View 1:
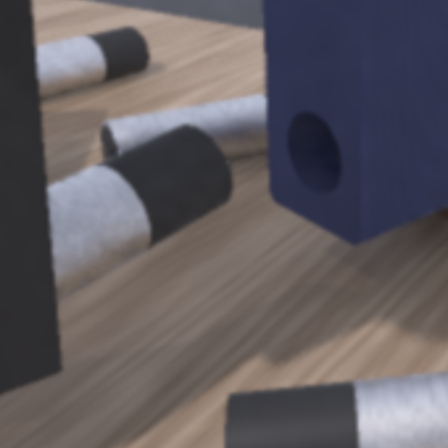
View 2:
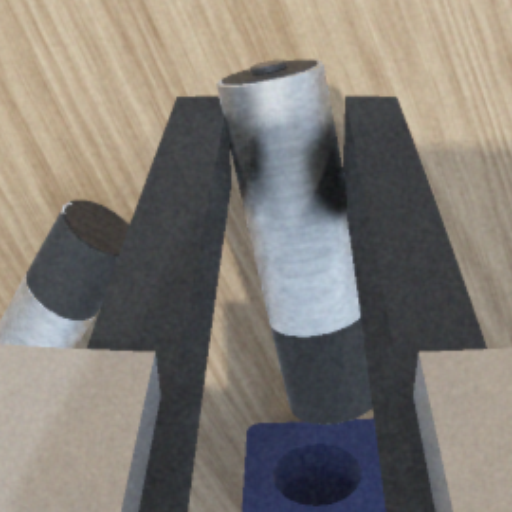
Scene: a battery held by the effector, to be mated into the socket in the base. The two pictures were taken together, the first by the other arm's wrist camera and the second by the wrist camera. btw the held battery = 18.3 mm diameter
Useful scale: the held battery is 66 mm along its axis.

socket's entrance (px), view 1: (313, 153)
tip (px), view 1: (202, 165)
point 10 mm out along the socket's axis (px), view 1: (275, 165)
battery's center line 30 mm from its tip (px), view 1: (65, 237)
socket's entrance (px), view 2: (317, 473)
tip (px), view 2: (335, 398)
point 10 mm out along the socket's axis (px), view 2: (316, 441)
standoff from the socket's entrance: 24 mm
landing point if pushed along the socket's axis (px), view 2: (336, 482)
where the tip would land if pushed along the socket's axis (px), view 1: (302, 135)
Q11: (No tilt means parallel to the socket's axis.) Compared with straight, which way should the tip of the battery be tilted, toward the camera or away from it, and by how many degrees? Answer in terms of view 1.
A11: Toward the camera, 4.3°
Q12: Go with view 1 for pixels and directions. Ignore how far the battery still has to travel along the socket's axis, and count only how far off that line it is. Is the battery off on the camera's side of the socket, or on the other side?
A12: the other side
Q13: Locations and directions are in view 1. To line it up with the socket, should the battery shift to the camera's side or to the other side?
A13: the camera's side
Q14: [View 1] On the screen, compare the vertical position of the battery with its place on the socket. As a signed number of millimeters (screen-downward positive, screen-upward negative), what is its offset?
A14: -5 mm
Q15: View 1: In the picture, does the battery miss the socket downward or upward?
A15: It misses upward in the picture.
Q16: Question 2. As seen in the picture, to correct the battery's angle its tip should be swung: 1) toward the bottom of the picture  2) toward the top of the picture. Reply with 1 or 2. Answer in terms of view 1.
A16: 1
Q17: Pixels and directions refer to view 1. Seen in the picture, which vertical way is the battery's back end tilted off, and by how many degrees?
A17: Down, 10.5°
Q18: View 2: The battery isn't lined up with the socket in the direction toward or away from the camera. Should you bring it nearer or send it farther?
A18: Farther
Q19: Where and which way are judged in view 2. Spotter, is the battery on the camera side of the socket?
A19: Yes
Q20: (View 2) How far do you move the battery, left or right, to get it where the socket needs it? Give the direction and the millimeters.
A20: 4 mm left
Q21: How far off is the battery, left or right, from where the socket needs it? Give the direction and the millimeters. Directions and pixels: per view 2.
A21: 4 mm right
